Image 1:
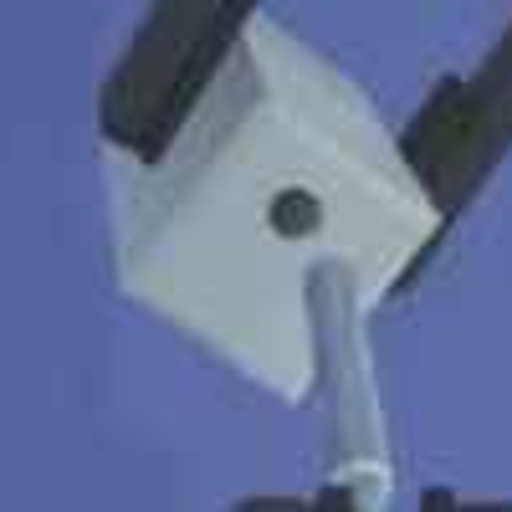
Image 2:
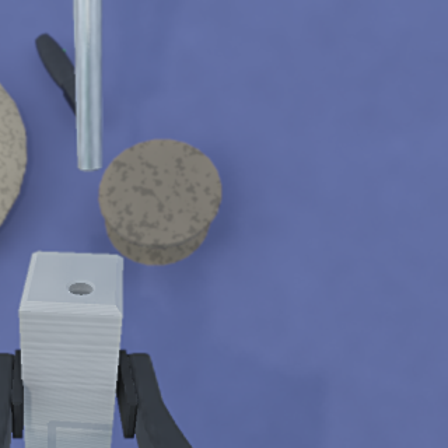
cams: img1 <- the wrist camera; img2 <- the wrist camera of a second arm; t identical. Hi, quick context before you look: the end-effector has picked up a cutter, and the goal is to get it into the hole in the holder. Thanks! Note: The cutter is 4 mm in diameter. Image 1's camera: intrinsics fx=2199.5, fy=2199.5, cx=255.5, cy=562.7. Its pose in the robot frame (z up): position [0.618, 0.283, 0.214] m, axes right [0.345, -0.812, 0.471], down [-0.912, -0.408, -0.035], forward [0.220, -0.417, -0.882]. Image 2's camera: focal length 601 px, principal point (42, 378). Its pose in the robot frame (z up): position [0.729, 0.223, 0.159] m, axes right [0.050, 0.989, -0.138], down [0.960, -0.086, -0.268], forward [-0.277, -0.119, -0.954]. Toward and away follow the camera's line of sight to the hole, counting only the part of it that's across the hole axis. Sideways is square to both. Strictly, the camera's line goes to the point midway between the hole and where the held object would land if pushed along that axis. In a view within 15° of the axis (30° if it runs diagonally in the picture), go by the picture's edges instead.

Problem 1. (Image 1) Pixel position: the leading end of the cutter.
(329, 278)

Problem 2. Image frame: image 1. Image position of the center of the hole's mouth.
(295, 215)

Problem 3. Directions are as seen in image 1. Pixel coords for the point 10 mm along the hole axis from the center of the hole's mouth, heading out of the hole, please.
(309, 251)

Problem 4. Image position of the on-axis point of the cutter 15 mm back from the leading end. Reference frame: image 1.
(344, 383)

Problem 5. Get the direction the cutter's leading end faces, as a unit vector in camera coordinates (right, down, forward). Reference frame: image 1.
[-0.04, -0.57, 0.82]

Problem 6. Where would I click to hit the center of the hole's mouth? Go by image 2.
(80, 287)

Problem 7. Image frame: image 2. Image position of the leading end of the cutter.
(90, 169)

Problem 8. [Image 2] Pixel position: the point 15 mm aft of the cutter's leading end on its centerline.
(88, 59)

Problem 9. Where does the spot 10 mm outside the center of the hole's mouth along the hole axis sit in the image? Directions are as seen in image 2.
(82, 236)

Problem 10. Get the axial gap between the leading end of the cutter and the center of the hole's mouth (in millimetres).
22.0 mm

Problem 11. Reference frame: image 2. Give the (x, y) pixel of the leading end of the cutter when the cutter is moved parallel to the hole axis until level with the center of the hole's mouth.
(85, 290)

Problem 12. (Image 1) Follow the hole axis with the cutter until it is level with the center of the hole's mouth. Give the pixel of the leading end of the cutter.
(295, 196)

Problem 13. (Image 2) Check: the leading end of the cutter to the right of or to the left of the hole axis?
Right

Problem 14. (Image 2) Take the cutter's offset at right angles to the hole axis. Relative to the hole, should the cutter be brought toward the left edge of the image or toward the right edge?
It should be brought toward the left edge.

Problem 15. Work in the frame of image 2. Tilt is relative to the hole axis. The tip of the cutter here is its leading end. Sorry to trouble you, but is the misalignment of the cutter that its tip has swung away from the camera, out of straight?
No

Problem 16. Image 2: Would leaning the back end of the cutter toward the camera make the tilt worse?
No

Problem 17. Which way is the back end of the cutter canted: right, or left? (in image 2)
It's canted left.

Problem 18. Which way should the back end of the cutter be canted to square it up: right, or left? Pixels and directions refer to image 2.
It should be canted right.

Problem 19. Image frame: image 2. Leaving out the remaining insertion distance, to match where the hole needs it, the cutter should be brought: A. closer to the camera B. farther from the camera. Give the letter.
B

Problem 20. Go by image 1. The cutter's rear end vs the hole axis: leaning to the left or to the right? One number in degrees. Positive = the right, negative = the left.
-6

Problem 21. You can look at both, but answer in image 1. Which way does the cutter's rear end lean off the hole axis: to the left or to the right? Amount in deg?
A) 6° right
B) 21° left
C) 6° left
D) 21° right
C
